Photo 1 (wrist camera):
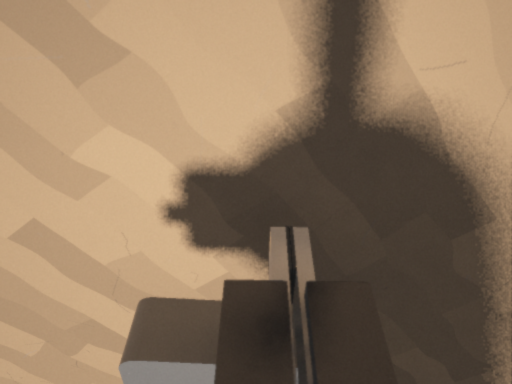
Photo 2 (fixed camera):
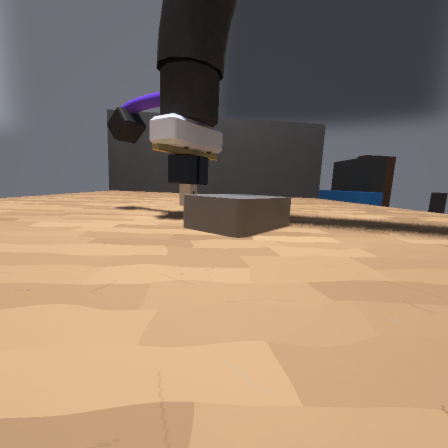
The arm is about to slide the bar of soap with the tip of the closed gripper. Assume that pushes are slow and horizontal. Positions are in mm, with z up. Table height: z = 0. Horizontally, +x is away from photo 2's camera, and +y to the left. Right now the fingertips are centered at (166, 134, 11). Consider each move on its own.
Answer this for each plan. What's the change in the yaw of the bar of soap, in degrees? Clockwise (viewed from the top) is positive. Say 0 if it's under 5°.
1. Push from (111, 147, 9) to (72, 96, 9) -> -40
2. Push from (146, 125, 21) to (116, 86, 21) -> 0
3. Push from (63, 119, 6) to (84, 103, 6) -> 0
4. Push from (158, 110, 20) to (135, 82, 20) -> 15
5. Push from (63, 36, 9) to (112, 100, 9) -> 29
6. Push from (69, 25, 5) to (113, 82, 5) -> 0
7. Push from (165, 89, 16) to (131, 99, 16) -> 0
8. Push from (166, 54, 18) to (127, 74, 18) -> 0
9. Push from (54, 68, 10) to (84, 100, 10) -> 27
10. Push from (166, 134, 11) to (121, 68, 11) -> 30
